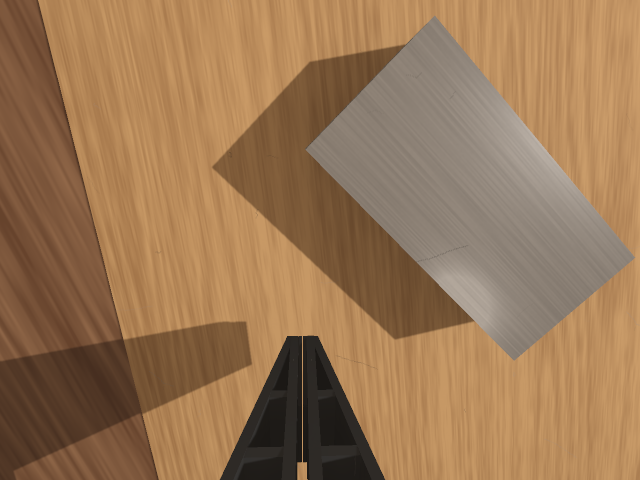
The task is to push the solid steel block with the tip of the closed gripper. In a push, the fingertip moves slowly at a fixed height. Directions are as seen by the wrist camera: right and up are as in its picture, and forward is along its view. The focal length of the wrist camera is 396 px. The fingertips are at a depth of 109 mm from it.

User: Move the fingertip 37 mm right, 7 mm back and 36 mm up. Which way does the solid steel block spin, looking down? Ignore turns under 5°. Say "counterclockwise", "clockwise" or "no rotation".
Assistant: no rotation
